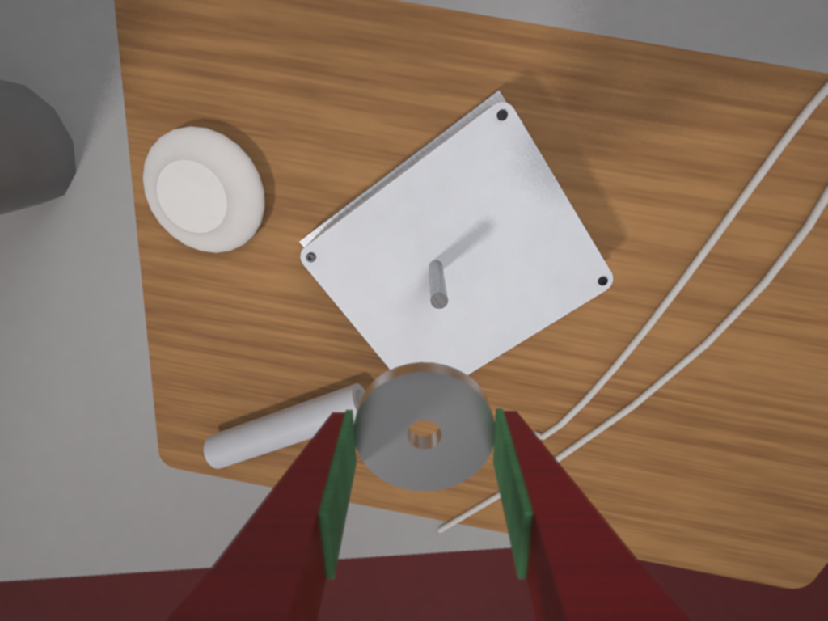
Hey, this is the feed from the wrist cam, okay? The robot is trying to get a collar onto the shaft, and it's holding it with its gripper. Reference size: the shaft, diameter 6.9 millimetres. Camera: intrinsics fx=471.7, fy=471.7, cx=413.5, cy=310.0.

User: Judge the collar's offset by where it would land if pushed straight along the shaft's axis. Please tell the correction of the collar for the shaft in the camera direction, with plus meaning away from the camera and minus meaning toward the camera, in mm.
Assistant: -2 mm
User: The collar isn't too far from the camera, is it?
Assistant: Yes, it is.
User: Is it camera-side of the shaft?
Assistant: No.
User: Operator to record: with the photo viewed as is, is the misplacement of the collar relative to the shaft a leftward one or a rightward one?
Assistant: Leftward
